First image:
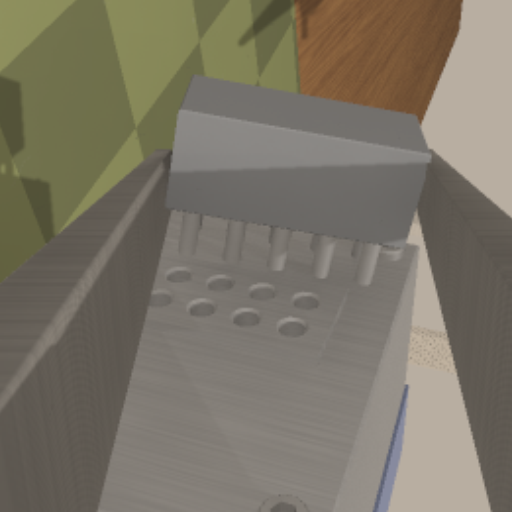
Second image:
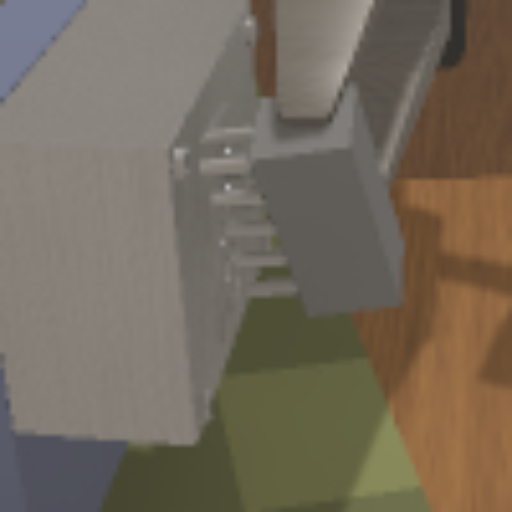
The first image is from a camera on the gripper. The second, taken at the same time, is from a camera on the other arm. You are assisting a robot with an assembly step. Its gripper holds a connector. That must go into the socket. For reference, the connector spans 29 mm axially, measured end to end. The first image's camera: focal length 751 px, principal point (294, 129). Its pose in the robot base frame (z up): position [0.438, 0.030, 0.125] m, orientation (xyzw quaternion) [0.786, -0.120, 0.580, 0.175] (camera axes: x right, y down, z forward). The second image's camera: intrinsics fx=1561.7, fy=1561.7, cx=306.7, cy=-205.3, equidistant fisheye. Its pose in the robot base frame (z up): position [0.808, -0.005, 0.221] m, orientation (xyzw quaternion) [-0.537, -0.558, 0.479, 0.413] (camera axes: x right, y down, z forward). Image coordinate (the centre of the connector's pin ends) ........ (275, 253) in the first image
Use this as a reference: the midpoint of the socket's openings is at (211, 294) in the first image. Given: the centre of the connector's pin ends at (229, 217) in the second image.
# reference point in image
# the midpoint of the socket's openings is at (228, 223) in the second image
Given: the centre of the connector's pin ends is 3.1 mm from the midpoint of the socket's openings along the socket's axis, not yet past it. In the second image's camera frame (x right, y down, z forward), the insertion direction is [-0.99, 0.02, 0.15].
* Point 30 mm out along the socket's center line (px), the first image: (209, 134)
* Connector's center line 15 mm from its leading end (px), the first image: (291, 182)
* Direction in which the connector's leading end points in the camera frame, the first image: [-0.19, 0.90, 0.39]
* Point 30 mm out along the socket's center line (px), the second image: (380, 226)
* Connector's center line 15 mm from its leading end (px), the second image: (306, 207)
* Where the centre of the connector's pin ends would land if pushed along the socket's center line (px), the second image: (212, 216)
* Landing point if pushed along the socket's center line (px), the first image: (275, 268)
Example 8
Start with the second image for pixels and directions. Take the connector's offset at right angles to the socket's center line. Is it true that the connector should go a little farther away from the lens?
Yes
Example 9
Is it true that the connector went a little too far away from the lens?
No
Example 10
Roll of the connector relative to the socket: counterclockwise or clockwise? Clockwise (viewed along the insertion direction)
Counterclockwise
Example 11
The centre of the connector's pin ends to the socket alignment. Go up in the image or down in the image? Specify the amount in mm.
1 mm down
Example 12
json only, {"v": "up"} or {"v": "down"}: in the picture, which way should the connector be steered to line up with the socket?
{"v": "down"}
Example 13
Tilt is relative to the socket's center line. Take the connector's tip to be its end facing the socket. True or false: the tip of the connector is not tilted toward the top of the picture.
True
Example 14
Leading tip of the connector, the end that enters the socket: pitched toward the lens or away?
Away
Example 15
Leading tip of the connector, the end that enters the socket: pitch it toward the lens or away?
Toward the lens
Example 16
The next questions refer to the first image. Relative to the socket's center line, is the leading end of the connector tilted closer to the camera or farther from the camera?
Farther
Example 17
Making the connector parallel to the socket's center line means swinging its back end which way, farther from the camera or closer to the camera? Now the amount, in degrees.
3° farther
